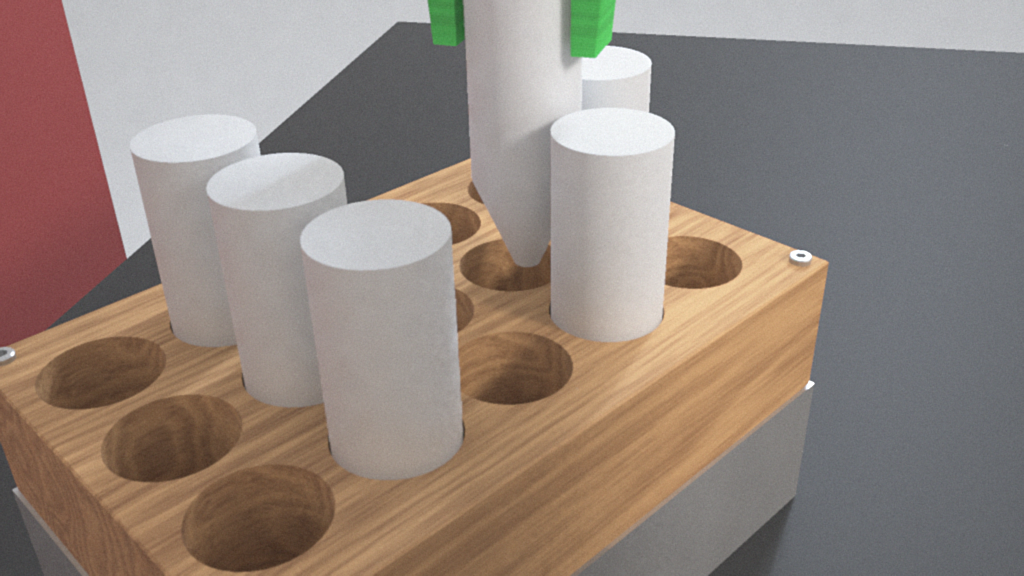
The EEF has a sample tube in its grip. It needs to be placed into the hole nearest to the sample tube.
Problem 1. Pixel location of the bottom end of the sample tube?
[527, 260]

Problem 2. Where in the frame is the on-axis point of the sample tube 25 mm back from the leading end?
[526, 175]

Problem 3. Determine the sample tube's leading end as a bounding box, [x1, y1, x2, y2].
[514, 254, 540, 266]

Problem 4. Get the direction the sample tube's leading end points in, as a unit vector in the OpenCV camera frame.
[0.02, 0.86, 0.52]

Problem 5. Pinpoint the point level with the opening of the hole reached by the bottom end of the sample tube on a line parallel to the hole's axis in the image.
[527, 266]

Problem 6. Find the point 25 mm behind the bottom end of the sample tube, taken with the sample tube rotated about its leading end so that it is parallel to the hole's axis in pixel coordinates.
[526, 175]

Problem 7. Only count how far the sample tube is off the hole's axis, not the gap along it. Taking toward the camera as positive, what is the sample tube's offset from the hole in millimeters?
1.6 mm

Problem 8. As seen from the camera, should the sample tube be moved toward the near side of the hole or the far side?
far

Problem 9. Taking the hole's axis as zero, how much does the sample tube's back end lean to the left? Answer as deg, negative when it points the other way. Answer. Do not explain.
0

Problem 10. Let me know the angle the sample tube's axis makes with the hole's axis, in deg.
0°
